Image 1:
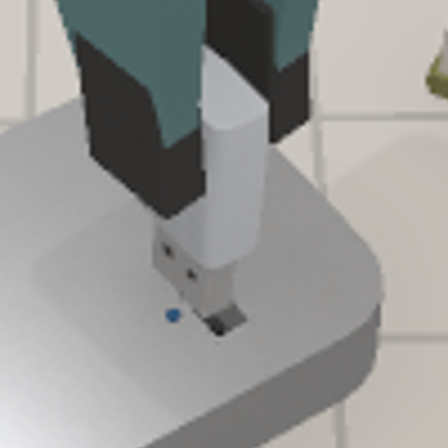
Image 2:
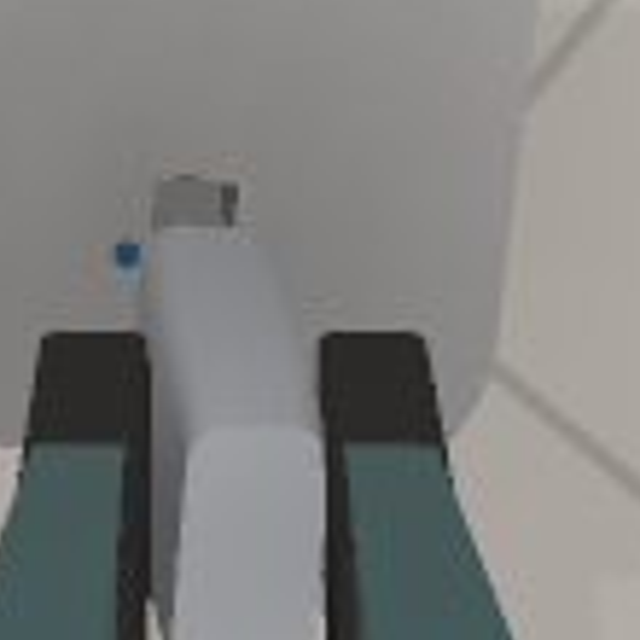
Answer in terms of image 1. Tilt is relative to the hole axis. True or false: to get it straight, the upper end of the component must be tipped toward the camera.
True

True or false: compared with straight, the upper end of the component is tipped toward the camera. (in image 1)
False

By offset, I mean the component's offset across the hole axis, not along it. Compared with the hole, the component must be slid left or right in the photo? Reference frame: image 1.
Right

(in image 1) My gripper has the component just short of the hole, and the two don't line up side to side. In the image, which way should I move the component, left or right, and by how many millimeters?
Right, 2.1 mm

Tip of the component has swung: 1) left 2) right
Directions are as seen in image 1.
1

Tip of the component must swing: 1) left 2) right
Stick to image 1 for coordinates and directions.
2

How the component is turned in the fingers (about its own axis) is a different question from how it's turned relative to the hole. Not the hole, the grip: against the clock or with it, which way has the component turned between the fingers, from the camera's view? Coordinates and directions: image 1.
with

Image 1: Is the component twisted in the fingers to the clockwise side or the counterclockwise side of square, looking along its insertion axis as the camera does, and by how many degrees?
the clockwise side, 6 degrees
